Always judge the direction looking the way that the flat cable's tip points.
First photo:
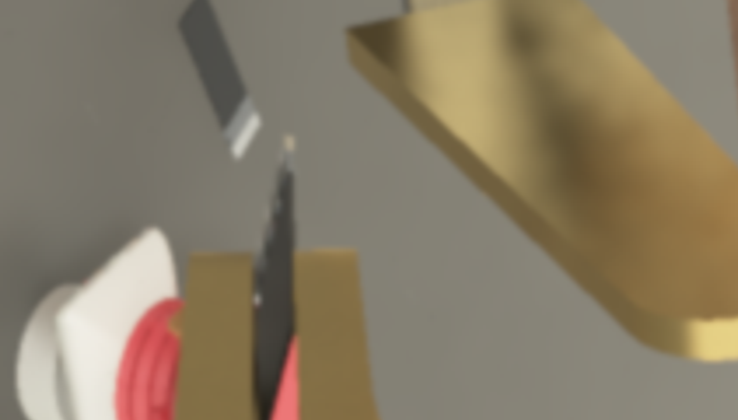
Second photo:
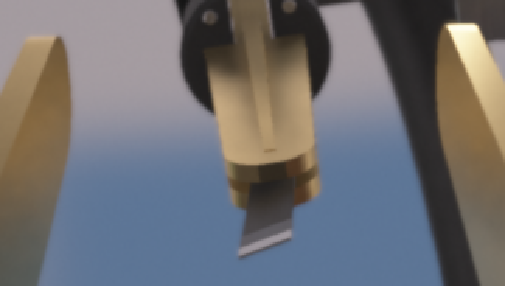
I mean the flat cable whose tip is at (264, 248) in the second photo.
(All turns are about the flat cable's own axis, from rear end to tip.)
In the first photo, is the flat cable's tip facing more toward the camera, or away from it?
Away
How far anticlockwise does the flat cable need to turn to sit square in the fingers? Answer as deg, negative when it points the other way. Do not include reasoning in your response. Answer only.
14
